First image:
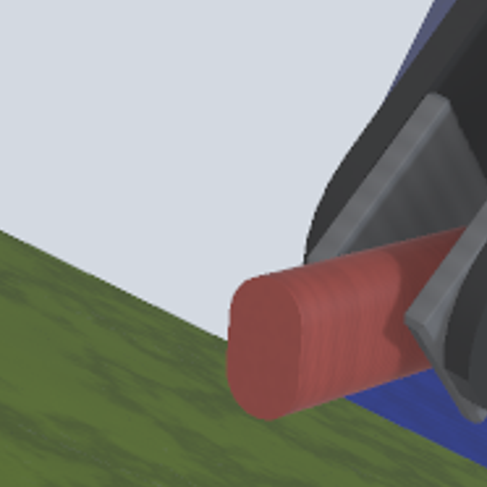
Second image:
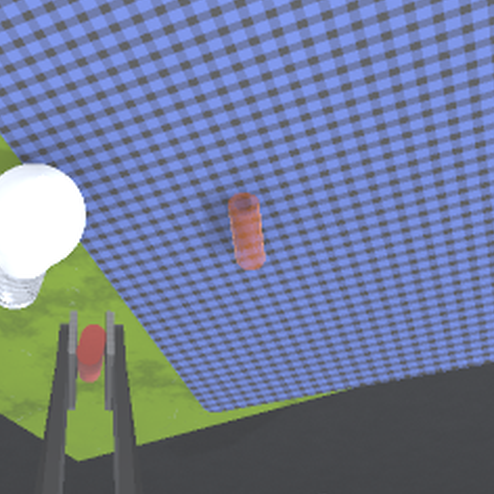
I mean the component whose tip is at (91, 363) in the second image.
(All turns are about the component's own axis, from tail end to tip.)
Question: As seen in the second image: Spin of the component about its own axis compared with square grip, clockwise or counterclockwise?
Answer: clockwise
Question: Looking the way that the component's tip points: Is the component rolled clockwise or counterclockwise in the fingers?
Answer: clockwise
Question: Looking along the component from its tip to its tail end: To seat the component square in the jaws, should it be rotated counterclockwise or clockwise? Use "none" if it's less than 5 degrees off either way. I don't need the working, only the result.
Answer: clockwise
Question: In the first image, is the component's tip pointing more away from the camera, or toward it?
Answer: toward
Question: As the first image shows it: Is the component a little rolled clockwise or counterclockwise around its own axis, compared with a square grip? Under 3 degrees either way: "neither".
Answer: counterclockwise
